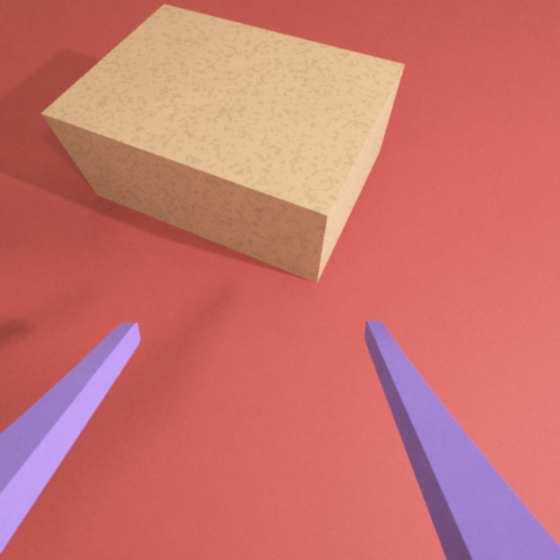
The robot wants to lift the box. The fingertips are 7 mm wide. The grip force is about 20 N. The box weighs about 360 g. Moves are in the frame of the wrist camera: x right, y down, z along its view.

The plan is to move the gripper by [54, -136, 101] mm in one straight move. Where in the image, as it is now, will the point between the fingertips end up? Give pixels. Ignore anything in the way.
[362, 64]

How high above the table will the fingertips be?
76 mm

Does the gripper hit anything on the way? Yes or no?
No
